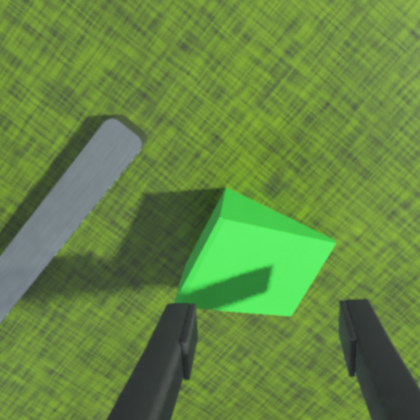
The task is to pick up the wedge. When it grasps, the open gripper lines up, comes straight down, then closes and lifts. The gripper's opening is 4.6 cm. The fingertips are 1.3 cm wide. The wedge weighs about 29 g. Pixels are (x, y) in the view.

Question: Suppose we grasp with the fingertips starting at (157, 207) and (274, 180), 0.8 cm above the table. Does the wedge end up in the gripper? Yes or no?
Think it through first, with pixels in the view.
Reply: Way in: clear.
The fingers overlap it by 2.3 cm from their tips.
They only catch its edge, so the first finger pushes it aside.
Answer: No
